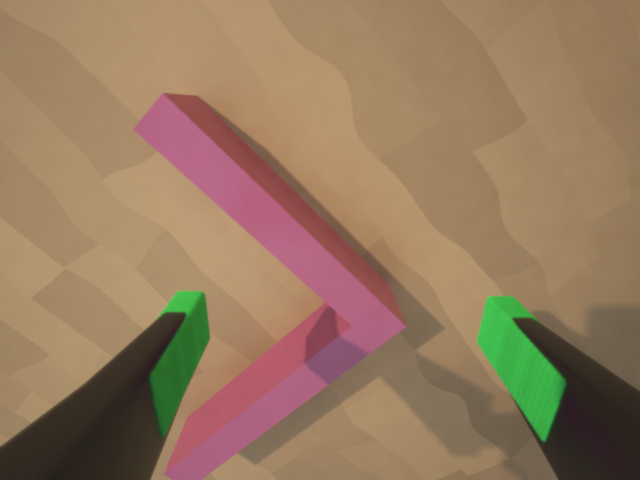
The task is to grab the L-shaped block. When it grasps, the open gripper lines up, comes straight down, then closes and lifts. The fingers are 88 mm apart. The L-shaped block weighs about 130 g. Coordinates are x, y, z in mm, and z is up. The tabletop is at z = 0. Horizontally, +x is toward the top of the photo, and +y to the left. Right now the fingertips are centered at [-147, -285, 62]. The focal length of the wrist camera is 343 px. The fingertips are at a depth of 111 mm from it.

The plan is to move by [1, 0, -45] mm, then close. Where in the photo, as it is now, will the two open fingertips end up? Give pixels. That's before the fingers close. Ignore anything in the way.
[237, 255] and [436, 259]

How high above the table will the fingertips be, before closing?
17 mm

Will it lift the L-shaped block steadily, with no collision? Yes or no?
Yes

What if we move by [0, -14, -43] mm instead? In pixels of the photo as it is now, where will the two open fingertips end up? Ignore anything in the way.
[268, 259] and [468, 262]

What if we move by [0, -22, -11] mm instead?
[281, 298] and [530, 302]
